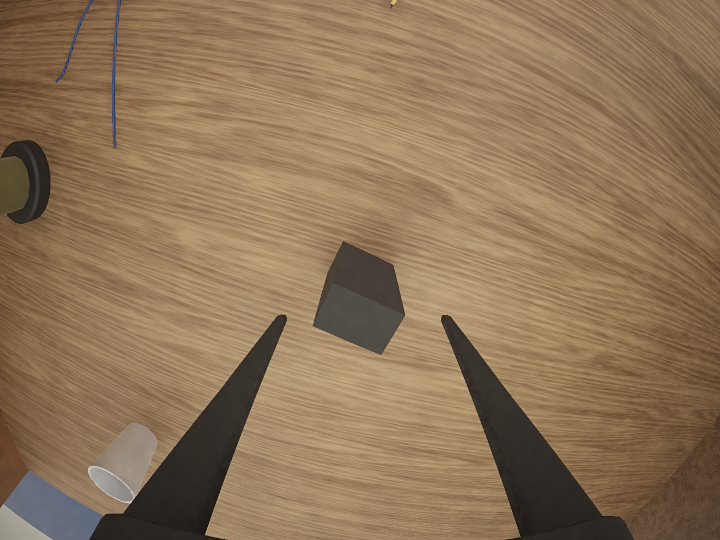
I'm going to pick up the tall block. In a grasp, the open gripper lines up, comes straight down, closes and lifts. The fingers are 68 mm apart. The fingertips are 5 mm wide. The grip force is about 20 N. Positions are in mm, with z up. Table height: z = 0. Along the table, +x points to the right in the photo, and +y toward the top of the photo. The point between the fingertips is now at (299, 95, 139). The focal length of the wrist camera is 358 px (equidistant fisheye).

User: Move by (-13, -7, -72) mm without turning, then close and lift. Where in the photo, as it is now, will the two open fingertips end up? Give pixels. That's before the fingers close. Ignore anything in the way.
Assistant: (290, 276) and (398, 276)

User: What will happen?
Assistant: It slips out as the fingers close.
